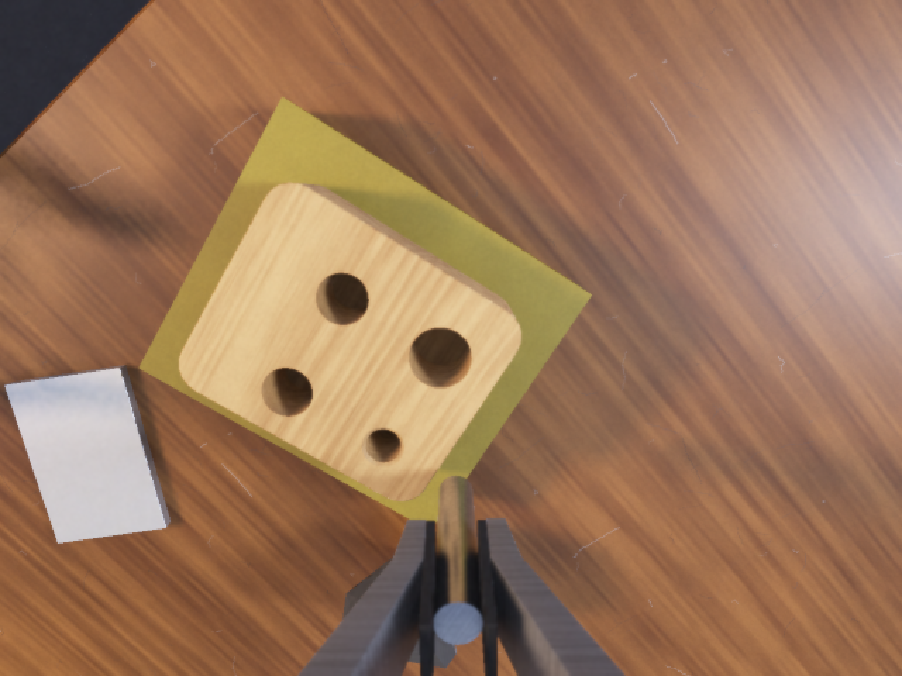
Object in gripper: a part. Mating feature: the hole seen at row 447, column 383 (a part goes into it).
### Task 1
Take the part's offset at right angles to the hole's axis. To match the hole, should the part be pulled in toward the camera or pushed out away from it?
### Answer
Pulled in

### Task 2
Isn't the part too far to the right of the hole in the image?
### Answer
Yes

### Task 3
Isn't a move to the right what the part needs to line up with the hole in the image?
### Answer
No

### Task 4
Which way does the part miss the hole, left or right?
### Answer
right
